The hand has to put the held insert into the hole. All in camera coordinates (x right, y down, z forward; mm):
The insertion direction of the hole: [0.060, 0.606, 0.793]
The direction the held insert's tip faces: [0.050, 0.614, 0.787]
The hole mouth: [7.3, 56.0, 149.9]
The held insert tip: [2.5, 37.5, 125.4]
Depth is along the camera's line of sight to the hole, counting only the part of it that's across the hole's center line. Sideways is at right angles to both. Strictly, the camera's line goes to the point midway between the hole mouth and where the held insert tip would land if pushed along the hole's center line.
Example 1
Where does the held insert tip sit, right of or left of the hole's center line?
Left
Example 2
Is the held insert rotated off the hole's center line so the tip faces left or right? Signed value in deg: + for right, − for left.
-1
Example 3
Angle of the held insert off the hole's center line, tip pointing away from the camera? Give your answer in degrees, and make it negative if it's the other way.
-1
